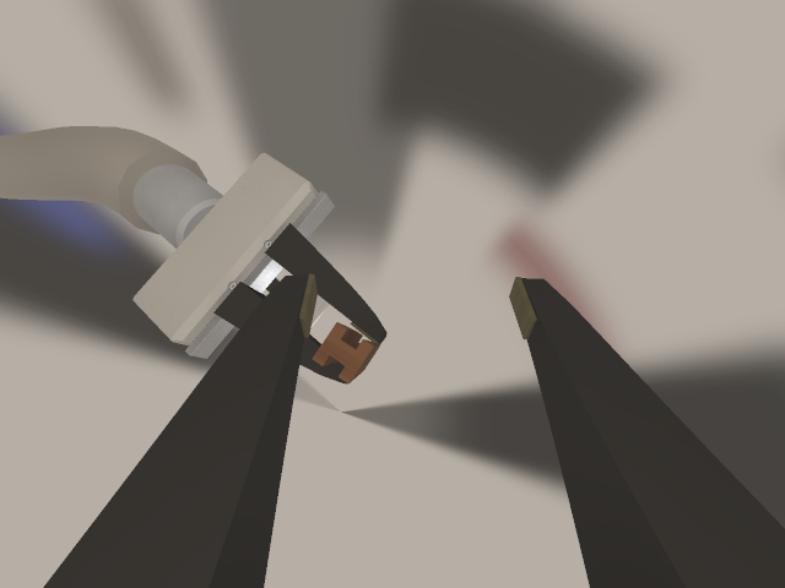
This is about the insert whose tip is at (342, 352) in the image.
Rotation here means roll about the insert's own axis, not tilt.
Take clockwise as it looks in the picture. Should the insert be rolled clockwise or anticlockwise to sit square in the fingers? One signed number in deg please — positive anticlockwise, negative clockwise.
-5
